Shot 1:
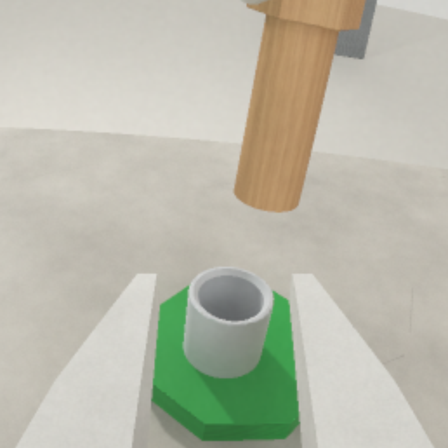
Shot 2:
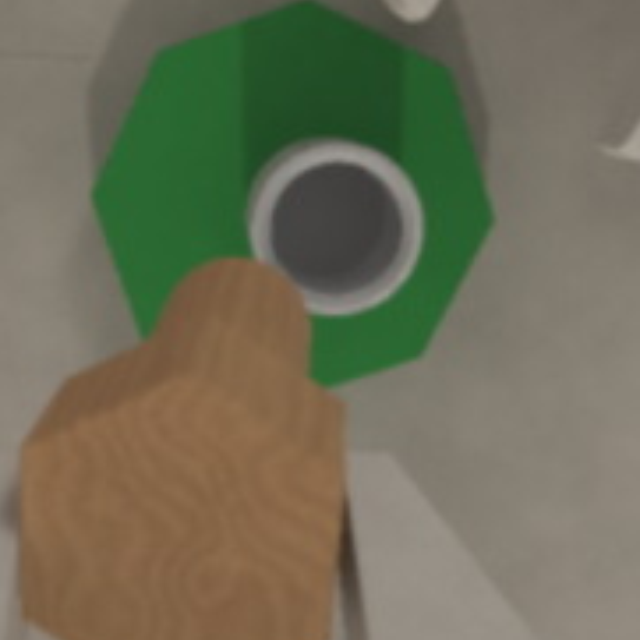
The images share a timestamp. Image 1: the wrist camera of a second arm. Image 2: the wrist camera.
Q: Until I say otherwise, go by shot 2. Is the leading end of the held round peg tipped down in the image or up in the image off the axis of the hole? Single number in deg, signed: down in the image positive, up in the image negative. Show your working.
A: Leading end at (236, 330)
50 mm back along its center line: (212, 416)
If it were straight, that would be at (244, 391)
The difference has a component of 25.3 px down in the image
At about 6.91 px/mm, that's 25.3 / 6.91 = 3.7 mm
Its rear end leans asin(3.7 / 50) = 4° that way, so its leading end points up in the image
So: -4
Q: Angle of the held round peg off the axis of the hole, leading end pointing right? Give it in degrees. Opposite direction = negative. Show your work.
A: Leading end at (236, 330)
50 mm back along its center line: (212, 416)
If it were straight, that would be at (244, 391)
The difference has a component of 32.0 px left
At about 7.09 px/mm, that's 32.0 / 7.09 = 4.5 mm
Its rear end leans asin(4.5 / 50) = 5° that way, so its leading end points right
So: +5
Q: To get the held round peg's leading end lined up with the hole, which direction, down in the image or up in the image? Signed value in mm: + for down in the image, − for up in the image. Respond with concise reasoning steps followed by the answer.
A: Leading end at (236, 330), hole at (337, 230)
Gap along the axis ≈ 31.9 mm
Pushed straight in, it lands at (232, 303)
Its miss has a component of 73.1 px down in the image
Scale that way ≈ 5.04 px/mm
Offset = 73.1 / 5.04 = 14.5 mm
So: -14.5
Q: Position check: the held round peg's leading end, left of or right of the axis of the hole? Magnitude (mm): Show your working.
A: Leading end at (236, 330), hole at (337, 230)
Gap along the axis ≈ 31.9 mm
Pushed straight in, it lands at (232, 303)
Its miss has a component of 103.5 px left
Scale that way ≈ 5.06 px/mm
Offset = 103.5 / 5.06 = 20.5 mm
So: left, 20.5 mm
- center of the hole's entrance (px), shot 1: (231, 293)
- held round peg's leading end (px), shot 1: (266, 196)
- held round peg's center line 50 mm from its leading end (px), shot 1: (292, 72)
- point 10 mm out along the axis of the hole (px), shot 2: (342, 235)
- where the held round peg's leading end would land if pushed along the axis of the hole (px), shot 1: (254, 259)
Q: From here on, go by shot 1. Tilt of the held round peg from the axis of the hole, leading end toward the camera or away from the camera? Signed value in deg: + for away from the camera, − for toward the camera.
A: -7
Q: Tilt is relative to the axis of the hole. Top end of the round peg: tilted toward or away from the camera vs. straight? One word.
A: away
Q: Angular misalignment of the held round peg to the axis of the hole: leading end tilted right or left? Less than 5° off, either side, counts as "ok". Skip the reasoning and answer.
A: ok
